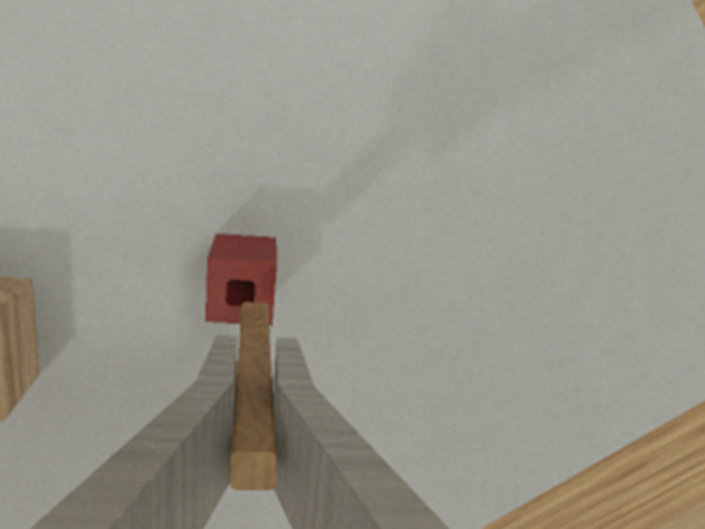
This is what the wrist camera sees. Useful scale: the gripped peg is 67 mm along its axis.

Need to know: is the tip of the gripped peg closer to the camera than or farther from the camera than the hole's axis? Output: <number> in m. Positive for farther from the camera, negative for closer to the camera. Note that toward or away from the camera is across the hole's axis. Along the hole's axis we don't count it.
0.0025
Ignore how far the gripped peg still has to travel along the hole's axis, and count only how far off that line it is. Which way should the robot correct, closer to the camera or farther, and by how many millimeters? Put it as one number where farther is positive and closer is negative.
-2.5 mm
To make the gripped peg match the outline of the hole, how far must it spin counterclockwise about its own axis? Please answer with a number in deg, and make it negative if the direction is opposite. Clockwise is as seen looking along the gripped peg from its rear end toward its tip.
-1.3
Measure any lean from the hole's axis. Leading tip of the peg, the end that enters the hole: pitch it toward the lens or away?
Toward the lens
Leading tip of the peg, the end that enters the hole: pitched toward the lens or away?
Away
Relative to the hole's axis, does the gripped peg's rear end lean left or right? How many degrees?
Right, 1.0°
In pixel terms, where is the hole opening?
(240,293)
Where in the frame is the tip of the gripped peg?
(254,315)
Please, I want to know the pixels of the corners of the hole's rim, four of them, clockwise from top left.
(226,278), (256,280), (254,307), (225,305)
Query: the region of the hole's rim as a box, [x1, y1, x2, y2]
[225, 278, 256, 307]
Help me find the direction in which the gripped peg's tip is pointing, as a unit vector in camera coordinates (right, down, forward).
[-0.02, -0.30, 0.96]
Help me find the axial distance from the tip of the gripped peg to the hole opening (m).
0.0088 m
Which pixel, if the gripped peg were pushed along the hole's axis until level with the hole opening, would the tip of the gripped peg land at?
(255,302)
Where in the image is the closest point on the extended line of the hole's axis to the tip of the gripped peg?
(238,305)
